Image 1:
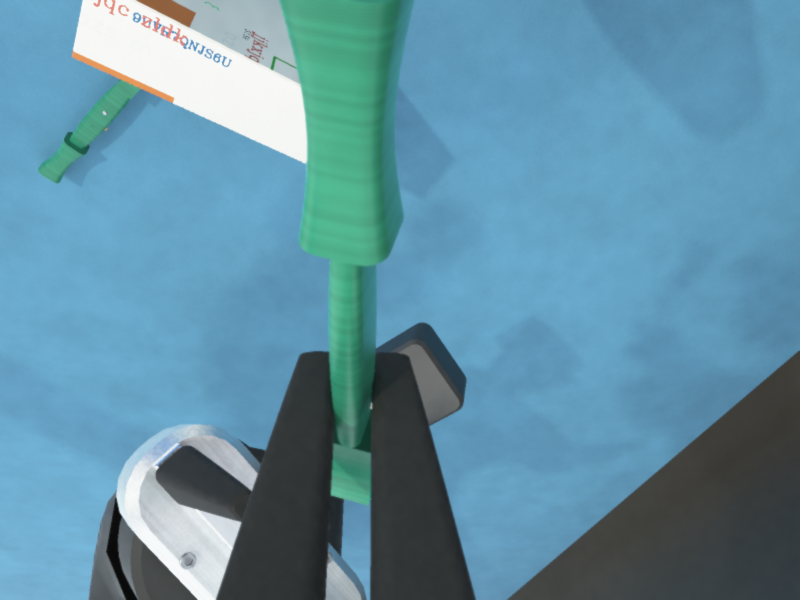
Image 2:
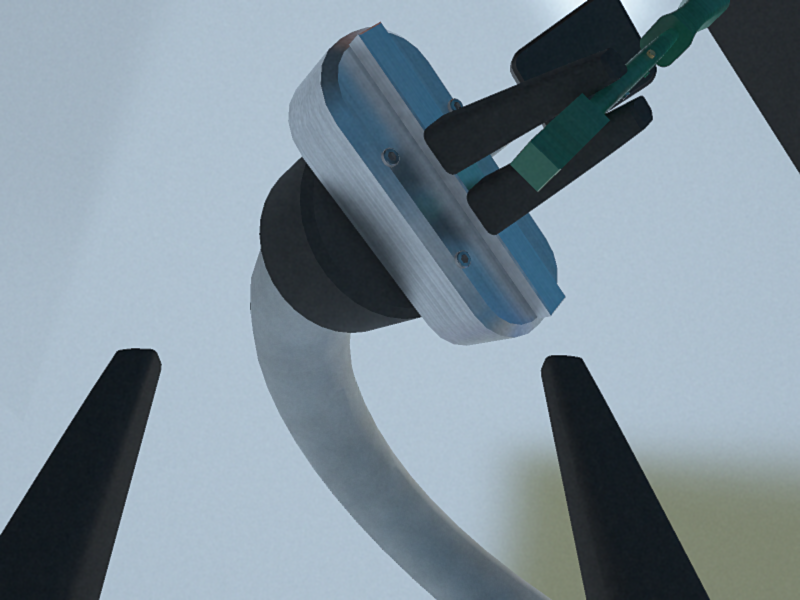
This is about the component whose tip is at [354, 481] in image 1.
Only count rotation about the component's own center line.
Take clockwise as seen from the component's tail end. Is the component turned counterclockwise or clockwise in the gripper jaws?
Clockwise

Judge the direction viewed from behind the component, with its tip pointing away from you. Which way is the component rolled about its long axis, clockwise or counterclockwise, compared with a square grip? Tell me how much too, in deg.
Clockwise, 15.9°

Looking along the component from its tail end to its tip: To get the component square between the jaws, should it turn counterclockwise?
Yes

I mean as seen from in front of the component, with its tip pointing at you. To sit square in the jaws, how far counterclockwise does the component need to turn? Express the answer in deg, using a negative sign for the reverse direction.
-15.9
